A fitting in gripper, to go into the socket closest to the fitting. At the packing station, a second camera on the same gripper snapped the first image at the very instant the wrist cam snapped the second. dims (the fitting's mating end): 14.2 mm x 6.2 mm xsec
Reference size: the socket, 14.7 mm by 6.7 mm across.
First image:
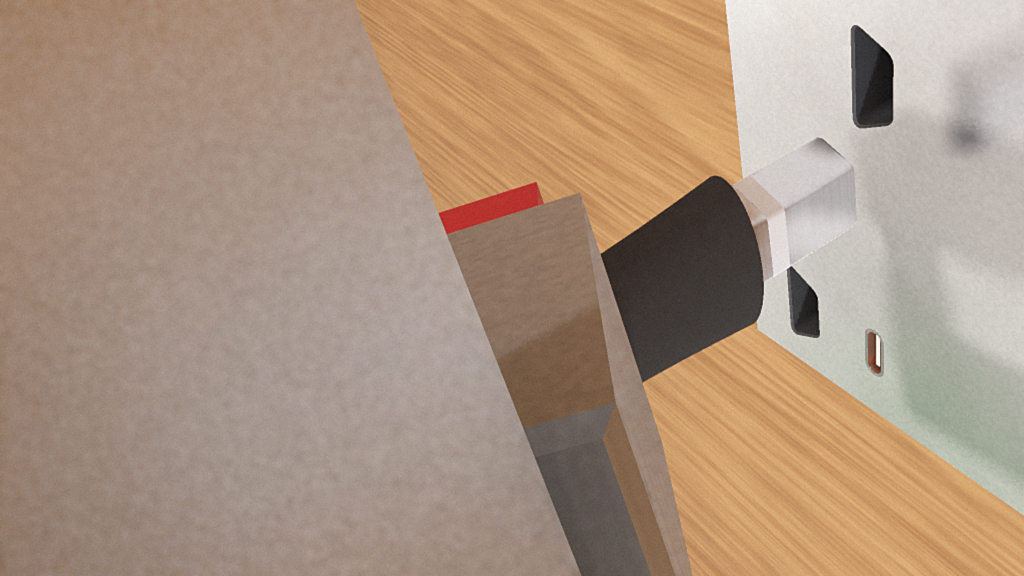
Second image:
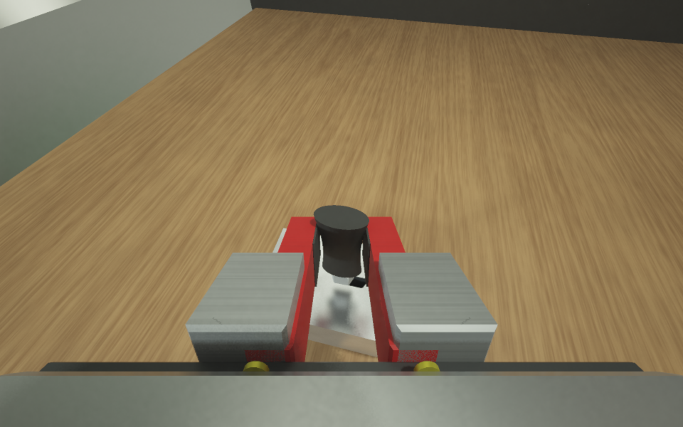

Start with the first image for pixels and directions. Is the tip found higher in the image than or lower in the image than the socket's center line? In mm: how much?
9.8 mm lower
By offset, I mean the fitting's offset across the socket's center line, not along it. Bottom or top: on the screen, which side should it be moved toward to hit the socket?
top
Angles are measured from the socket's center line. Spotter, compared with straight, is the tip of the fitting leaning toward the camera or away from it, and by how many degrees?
Away from the camera, 2°
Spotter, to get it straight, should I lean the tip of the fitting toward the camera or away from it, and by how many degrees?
Toward the camera, 2°
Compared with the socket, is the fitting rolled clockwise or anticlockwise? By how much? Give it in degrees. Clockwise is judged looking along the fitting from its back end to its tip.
2 deg anticlockwise
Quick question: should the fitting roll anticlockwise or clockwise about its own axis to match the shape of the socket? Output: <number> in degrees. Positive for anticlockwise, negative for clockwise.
-2
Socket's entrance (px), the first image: (872, 83)
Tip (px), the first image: (838, 188)
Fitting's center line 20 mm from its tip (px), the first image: (721, 259)
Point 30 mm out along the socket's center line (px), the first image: (692, 180)
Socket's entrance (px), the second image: (356, 281)
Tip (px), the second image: (341, 279)
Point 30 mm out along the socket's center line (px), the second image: (358, 260)
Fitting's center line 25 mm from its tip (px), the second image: (341, 262)
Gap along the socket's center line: 11.6 mm
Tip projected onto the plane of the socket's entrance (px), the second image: (341, 286)
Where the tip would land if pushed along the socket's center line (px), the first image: (903, 150)
